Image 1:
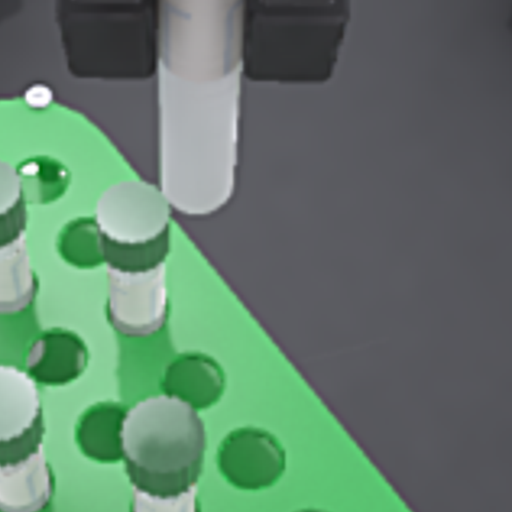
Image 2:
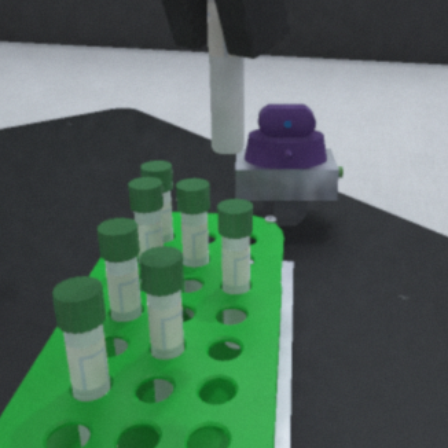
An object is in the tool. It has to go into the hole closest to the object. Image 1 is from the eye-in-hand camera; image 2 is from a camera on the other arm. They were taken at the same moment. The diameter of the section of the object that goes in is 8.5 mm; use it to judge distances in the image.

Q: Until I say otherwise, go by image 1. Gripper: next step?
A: It's lined up and straight, so push it straight in.
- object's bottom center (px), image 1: (196, 187)
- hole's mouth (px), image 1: (192, 381)
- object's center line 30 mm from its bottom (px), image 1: (201, 11)
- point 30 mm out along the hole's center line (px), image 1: (194, 280)
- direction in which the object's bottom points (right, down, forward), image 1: [0.04, 0.53, 0.84]
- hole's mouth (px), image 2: (230, 313)
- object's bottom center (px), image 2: (228, 149)
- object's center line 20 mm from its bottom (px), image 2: (227, 72)
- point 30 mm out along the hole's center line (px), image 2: (229, 222)
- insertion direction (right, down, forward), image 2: [-0.03, 0.92, 0.39]
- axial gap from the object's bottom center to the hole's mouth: 51.2 mm
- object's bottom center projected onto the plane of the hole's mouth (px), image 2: (231, 313)
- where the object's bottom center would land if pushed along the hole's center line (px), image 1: (191, 380)
